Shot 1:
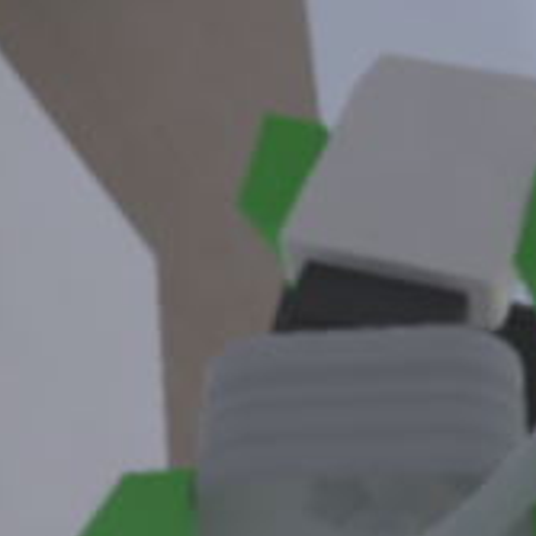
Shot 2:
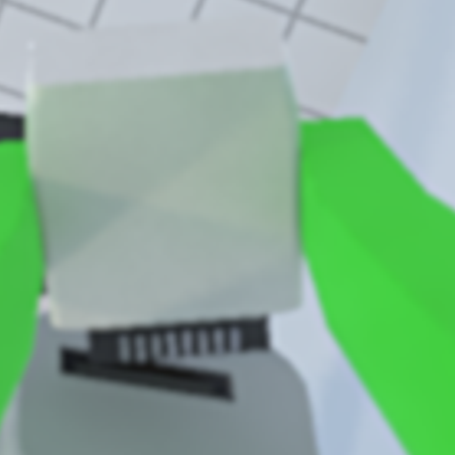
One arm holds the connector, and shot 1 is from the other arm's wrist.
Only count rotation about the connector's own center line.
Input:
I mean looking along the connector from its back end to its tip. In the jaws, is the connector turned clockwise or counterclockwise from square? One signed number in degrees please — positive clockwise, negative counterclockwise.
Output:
0
